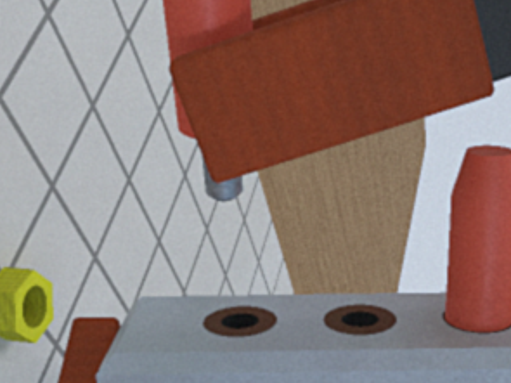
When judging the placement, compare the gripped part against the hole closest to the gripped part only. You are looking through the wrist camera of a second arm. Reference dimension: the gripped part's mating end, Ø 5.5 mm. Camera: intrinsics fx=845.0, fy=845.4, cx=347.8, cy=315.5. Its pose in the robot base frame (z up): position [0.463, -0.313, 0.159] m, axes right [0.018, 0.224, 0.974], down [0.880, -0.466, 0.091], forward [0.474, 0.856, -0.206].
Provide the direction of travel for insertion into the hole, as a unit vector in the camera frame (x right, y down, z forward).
[0.00, 0.91, 0.41]
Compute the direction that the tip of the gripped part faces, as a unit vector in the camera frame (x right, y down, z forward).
[0.00, 0.82, 0.58]
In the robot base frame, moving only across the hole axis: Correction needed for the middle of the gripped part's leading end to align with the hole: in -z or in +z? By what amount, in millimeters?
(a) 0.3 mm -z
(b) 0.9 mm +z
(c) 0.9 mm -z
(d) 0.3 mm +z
c
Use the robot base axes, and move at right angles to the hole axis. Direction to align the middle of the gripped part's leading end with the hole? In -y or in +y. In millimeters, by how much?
+y, 5.3 mm
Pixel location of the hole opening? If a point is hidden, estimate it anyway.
(240, 321)
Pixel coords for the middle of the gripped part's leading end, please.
(224, 195)
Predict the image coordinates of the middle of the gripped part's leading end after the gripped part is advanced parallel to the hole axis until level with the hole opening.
(234, 335)
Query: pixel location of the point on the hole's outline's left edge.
(220, 322)
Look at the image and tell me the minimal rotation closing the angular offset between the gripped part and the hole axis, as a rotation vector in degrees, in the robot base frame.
[0, -3, -10]
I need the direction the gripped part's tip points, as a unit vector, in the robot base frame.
[0.99, 0.11, -0.05]
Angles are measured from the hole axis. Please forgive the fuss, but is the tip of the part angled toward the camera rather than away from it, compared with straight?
No
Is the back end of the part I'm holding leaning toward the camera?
Yes.
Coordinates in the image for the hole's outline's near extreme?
(240, 329)
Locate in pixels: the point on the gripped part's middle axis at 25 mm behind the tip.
(209, 22)
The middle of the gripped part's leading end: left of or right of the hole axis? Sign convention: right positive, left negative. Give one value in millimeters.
-1.1
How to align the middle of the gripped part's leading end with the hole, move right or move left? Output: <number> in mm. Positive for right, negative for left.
1.1
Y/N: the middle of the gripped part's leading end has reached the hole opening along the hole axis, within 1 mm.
No
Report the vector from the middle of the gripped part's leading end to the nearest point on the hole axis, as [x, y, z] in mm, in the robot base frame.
[0.4, 5.3, -0.9]
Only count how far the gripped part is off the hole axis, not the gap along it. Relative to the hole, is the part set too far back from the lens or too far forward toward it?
Too far forward toward the lens, 5.3 mm.
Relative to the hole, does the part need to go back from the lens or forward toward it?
Back from the lens, 5.3 mm.
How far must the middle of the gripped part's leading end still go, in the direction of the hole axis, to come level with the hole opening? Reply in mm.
22.8 mm
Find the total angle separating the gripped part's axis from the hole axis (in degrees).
10.8°
